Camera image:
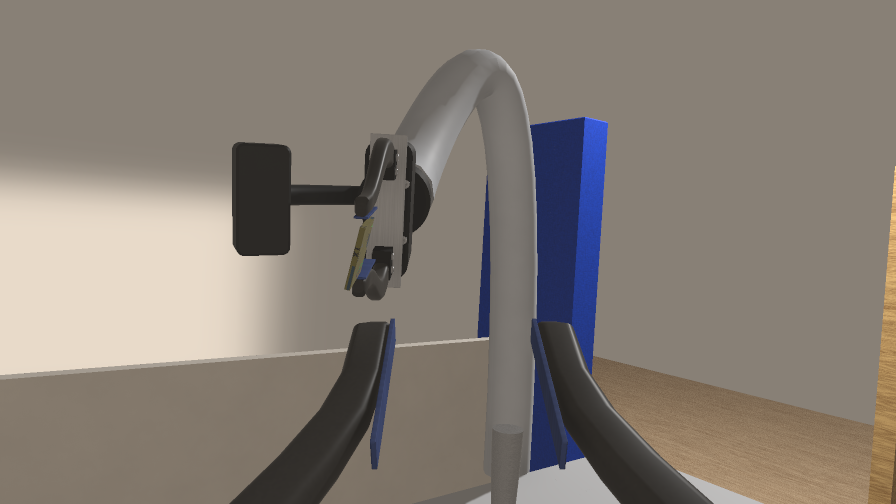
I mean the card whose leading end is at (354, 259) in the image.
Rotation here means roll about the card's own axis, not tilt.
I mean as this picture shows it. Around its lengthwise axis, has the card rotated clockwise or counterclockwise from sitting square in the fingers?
clockwise
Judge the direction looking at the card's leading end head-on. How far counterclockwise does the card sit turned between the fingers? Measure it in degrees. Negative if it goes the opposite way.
-12.1
